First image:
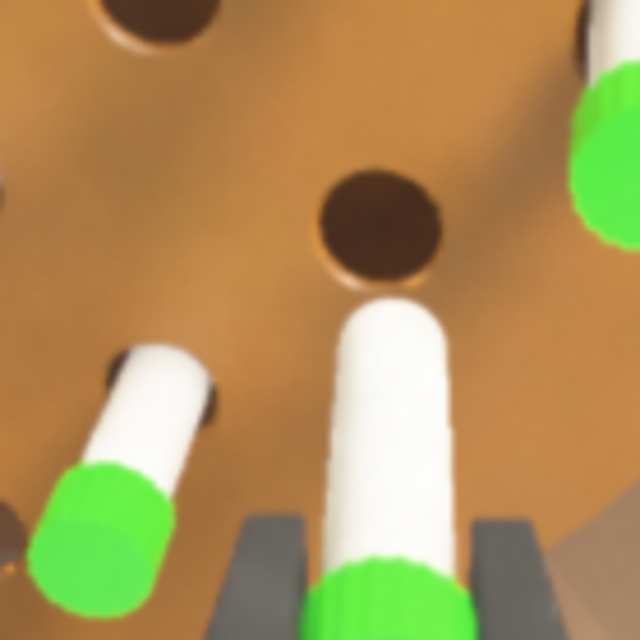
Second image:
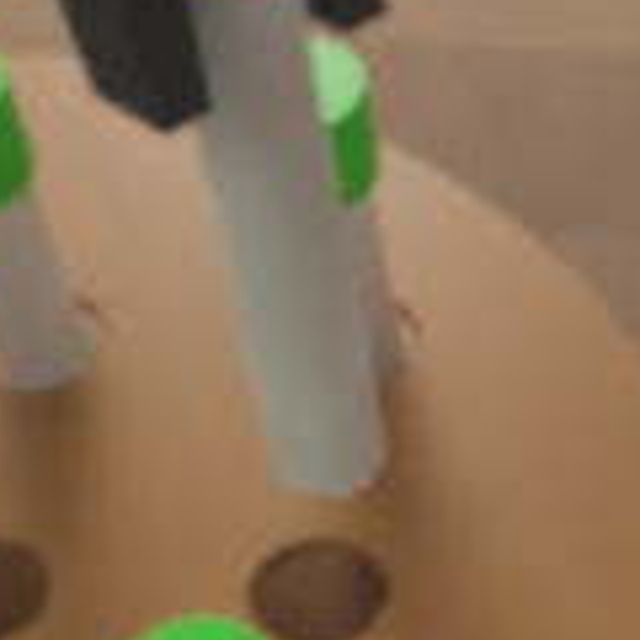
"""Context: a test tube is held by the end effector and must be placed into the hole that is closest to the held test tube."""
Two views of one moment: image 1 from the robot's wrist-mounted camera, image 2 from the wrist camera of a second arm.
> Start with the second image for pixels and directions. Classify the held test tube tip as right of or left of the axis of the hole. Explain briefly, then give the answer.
Tip at (331, 462), hole at (318, 592)
Gap along the axis ≈ 22.7 mm
Pushed straight in, it lands at (363, 587)
Its miss has a component of 43.9 px right
Scale that way ≈ 8.26 px/mm
Offset = 43.9 / 8.26 = 5.3 mm
Final answer: Right

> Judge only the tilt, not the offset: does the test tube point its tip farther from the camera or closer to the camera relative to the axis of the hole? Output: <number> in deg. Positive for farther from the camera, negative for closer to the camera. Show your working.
If it were straight, the test tube would be seen about 43° from end-on
It's seen about 50° from end-on
Its rear end leans 50 - 43 = 7° farther from the camera, so its tip points closer to the camera
Final answer: -7
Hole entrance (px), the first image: (378, 232)
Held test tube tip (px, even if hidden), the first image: (391, 345)
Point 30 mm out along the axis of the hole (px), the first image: (350, 349)
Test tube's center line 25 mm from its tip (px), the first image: (390, 444)
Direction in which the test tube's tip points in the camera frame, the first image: [0.04, -0.54, 0.84]
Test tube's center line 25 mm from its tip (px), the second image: (291, 274)
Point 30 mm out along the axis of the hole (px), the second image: (270, 422)
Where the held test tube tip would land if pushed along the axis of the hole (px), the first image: (409, 258)
